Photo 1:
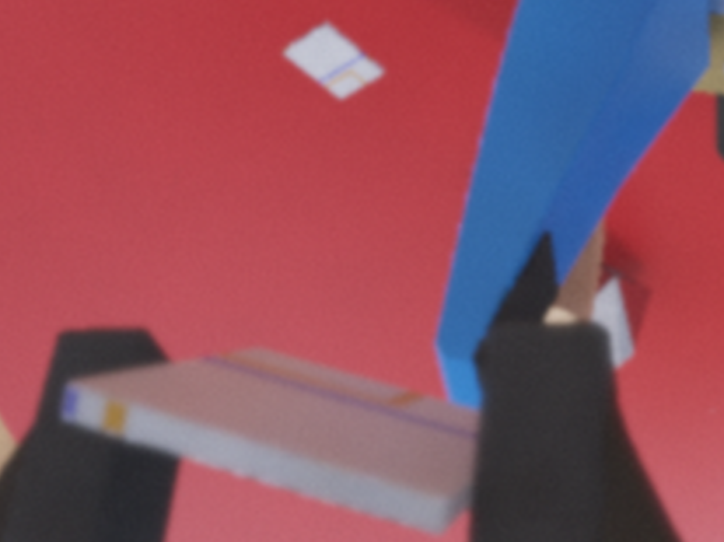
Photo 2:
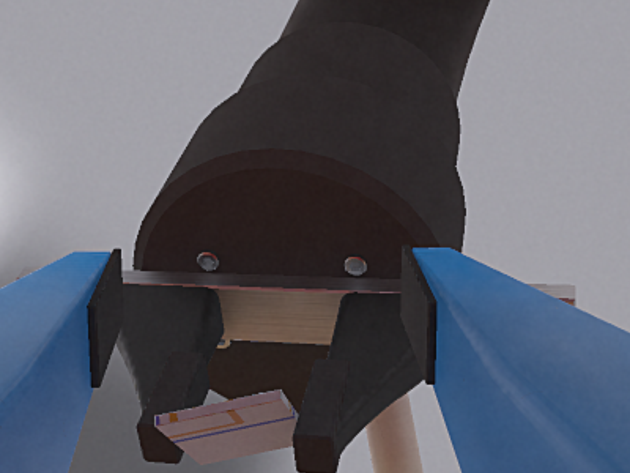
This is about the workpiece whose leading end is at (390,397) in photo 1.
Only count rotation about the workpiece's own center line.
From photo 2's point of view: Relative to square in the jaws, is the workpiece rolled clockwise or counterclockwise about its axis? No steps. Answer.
Counterclockwise

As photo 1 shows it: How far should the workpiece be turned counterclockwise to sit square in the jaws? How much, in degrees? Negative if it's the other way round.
15

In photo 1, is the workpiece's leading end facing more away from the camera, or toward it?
Away

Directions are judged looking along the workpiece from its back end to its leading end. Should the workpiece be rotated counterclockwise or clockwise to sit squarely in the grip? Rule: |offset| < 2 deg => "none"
Counterclockwise
